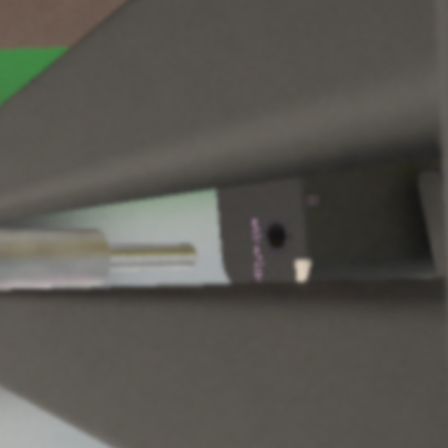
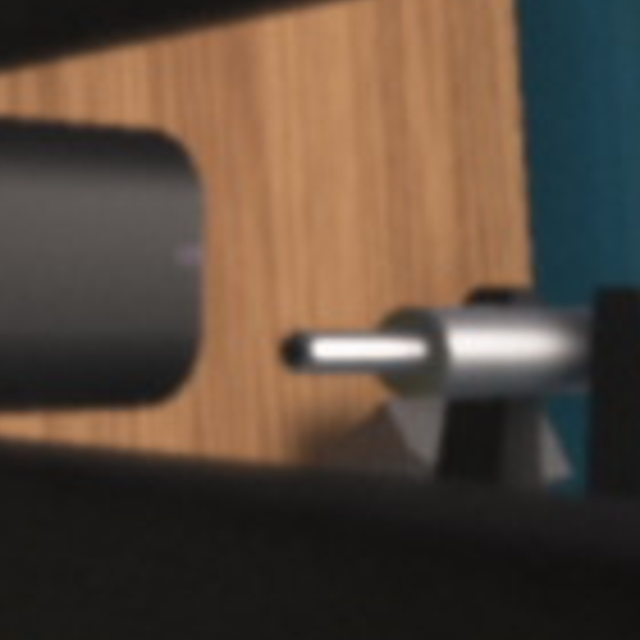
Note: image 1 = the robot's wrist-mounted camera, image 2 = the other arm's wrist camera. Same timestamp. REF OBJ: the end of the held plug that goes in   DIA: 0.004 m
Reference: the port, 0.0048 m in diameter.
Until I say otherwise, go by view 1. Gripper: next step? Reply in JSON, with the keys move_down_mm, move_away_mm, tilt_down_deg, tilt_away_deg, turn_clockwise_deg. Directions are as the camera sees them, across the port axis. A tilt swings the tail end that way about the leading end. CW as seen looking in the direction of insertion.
{"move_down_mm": -2.1, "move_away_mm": 2.7, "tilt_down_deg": 3, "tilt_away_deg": 1, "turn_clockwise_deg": 0}
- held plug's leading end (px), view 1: (191, 255)
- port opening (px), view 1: (276, 235)
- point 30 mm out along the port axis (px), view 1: (127, 247)
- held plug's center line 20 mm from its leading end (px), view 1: (84, 257)
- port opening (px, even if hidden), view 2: (113, 321)
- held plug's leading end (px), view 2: (292, 352)
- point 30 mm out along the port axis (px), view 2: (347, 321)
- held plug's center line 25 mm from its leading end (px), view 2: (451, 352)
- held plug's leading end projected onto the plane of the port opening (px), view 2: (132, 355)
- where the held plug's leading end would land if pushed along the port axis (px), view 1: (288, 247)
